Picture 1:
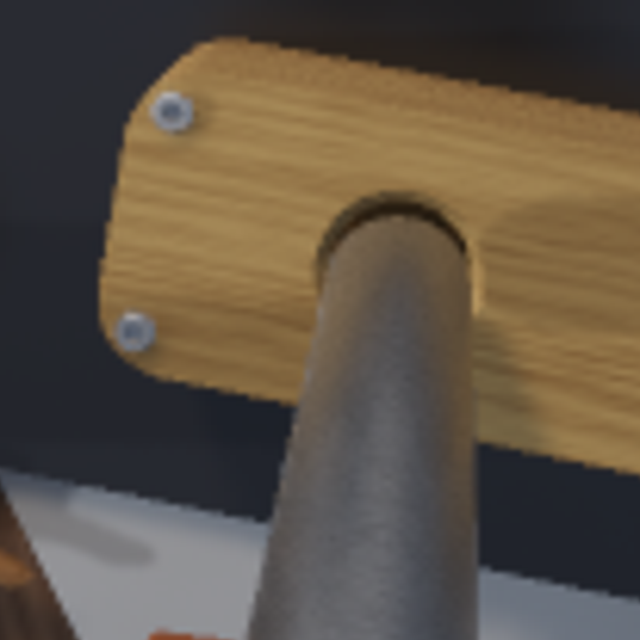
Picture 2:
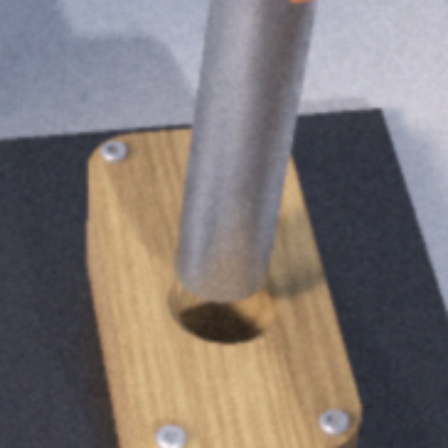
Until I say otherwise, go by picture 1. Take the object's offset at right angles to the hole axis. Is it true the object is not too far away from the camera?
Yes
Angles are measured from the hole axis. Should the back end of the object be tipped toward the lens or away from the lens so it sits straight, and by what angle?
Toward the lens, 4°
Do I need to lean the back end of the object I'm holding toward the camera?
Yes.
